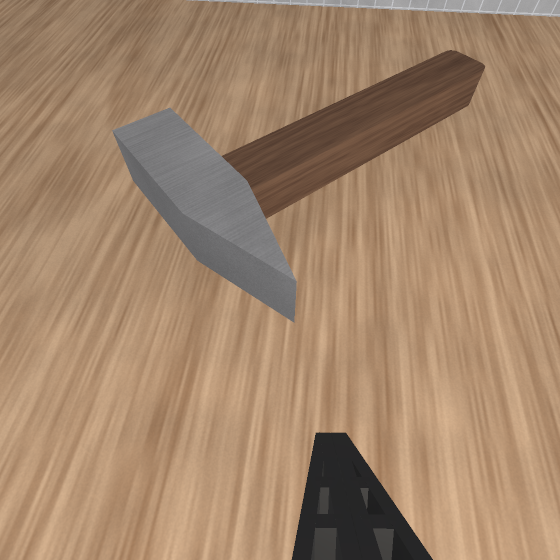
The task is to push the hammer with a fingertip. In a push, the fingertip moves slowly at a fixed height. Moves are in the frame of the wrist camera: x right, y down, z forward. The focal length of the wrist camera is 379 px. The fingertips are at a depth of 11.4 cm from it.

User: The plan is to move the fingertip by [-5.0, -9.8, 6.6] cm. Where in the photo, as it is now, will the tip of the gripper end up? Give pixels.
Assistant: [206, 174]

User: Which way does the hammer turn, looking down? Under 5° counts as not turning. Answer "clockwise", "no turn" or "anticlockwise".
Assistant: anticlockwise

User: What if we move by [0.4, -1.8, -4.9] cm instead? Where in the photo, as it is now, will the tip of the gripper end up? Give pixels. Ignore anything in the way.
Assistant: [394, 454]

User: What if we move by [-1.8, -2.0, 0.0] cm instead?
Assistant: [270, 373]

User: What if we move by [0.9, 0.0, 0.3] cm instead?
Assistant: [359, 435]

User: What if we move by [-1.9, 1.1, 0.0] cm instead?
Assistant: [267, 474]

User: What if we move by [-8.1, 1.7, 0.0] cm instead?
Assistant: [59, 495]
